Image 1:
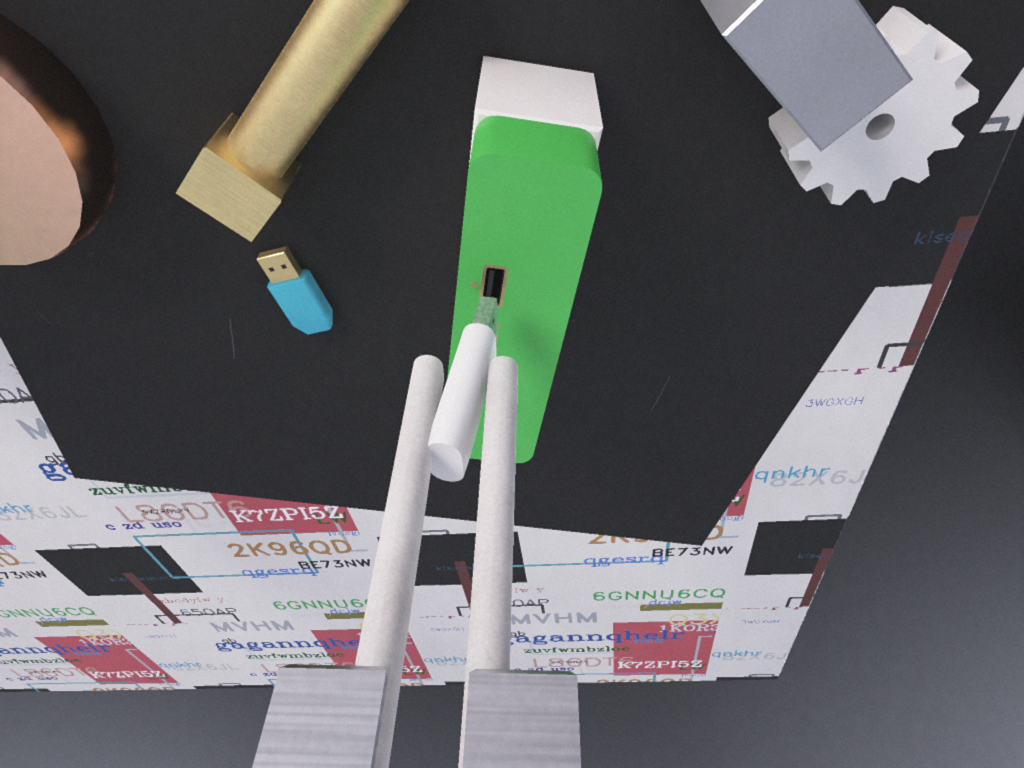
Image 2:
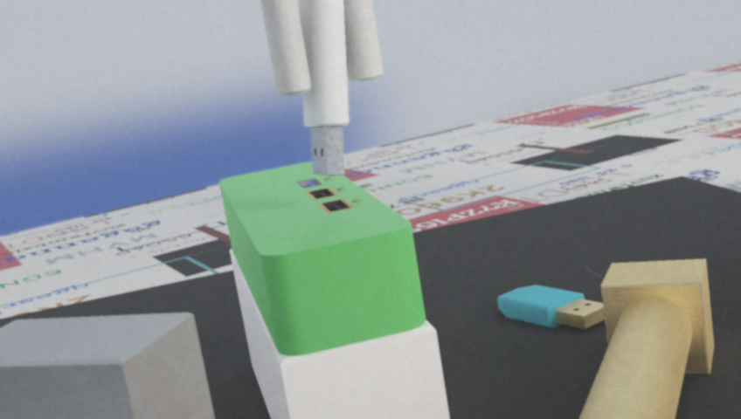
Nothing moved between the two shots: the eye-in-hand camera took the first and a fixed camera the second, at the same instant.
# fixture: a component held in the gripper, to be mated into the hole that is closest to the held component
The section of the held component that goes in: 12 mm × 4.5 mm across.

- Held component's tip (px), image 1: [489, 313]
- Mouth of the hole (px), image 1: [493, 286]
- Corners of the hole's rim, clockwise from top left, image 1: [486, 267], [505, 269], [499, 305], [481, 303]
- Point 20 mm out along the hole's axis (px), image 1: [489, 333]
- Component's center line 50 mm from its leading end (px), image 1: [445, 462]
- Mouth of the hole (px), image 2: [335, 205]
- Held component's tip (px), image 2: [328, 174]
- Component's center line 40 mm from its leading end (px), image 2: [321, 10]
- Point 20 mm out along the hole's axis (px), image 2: [321, 125]
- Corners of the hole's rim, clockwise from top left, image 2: [321, 203], [340, 199], [350, 207], [330, 212]
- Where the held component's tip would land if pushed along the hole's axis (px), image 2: [333, 203]
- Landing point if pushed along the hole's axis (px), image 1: [491, 296]

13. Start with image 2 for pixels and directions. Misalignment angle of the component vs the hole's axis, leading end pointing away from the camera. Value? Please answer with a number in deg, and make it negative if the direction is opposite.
-7

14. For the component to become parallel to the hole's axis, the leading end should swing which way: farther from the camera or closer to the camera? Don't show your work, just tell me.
Farther

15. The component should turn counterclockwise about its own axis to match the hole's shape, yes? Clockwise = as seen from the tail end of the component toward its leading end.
No

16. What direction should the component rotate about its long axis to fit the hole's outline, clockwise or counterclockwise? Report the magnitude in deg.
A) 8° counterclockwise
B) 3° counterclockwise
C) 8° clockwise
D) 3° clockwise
C

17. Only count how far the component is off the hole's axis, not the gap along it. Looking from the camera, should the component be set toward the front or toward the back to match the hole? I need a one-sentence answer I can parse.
It should be set toward the front.

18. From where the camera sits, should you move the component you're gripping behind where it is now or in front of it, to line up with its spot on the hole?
In front

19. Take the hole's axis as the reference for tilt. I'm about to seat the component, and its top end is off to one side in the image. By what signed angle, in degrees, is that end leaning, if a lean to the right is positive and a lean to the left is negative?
7°
